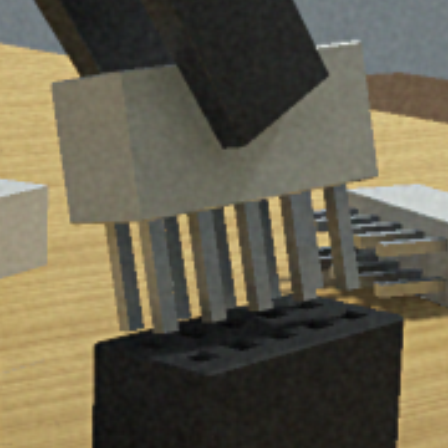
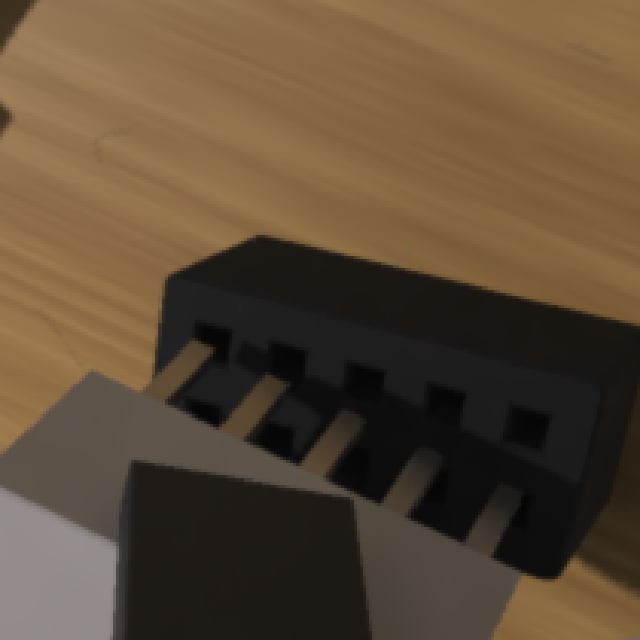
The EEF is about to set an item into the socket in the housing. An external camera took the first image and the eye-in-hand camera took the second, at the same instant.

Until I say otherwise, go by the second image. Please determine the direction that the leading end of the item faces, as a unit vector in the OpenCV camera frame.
[0.42, -0.53, 0.73]
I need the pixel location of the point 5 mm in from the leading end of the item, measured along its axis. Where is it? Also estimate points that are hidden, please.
[320, 483]
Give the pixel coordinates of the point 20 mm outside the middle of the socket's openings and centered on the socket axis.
[276, 491]
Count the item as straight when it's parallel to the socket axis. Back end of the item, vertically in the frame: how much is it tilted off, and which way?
11.9°, down
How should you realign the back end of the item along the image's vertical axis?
Tilt it up
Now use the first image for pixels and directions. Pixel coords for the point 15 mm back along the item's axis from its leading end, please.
[228, 201]
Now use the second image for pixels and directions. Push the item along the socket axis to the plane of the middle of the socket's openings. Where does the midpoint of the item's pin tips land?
[347, 450]
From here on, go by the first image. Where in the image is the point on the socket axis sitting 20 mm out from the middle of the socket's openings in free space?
[260, 185]
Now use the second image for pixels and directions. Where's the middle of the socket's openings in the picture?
[357, 425]
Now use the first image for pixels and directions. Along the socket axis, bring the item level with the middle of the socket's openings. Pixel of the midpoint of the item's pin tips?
[242, 324]
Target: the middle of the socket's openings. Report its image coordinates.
[255, 328]
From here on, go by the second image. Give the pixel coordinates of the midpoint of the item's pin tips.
[339, 457]
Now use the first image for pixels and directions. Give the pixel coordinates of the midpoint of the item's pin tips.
[242, 309]
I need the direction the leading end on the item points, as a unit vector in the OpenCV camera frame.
[0.14, 0.99, 0.07]
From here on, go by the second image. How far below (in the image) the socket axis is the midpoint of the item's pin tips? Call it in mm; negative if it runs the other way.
2.6
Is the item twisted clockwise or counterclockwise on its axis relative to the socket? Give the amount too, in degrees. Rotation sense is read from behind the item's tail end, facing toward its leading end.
11.5° clockwise
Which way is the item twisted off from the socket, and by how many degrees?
Clockwise, 11.5°
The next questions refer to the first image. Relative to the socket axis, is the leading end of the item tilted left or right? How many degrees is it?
9.8° right
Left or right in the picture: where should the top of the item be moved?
Right
